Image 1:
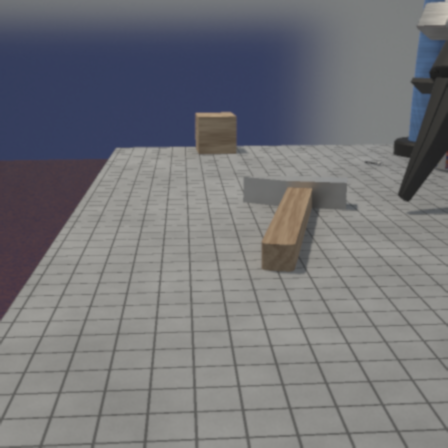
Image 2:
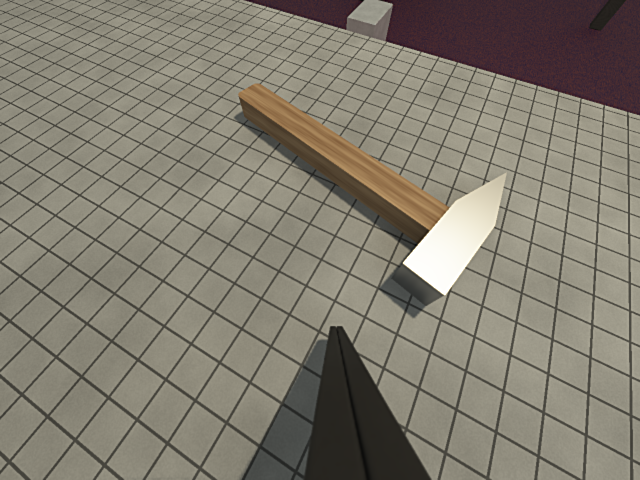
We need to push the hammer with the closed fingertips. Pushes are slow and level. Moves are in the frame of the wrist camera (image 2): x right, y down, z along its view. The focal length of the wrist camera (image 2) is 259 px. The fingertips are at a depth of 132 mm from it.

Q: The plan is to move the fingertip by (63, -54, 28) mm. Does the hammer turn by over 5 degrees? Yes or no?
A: No

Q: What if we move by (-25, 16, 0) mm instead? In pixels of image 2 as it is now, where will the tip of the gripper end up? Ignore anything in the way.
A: (286, 367)
